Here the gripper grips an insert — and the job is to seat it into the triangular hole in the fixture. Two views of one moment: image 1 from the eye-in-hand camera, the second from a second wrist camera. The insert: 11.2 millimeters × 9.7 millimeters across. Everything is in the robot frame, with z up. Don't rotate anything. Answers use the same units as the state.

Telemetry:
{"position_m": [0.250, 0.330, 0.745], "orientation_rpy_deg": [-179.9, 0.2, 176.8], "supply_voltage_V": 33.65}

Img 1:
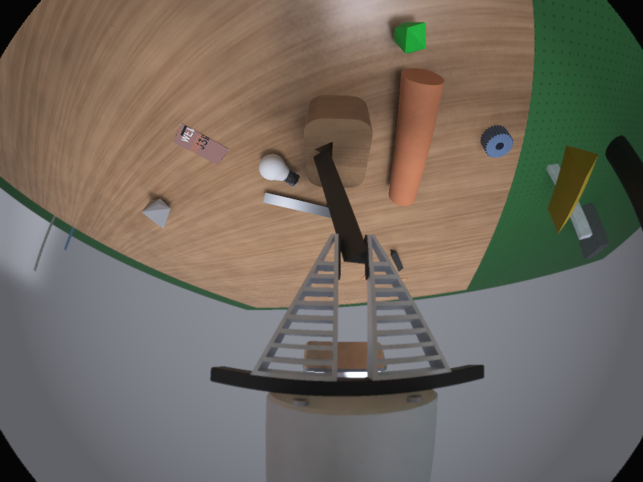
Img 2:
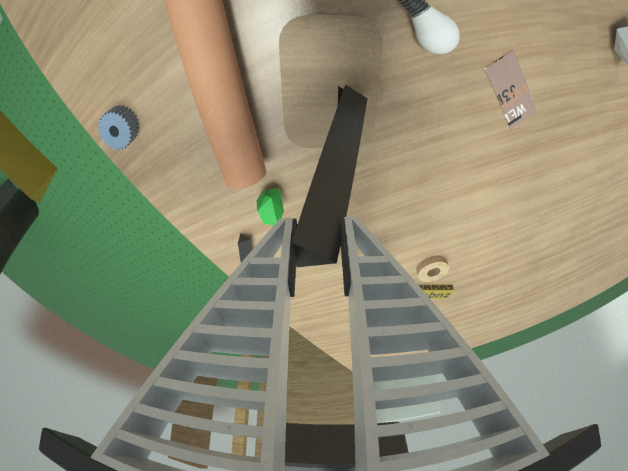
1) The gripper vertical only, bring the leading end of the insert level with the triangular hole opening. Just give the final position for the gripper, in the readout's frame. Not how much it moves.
[0.250, 0.330, 0.742]
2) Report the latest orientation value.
[-179.9, 0.2, 176.8]
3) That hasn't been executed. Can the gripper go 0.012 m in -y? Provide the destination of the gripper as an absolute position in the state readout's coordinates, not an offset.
[0.250, 0.318, 0.745]
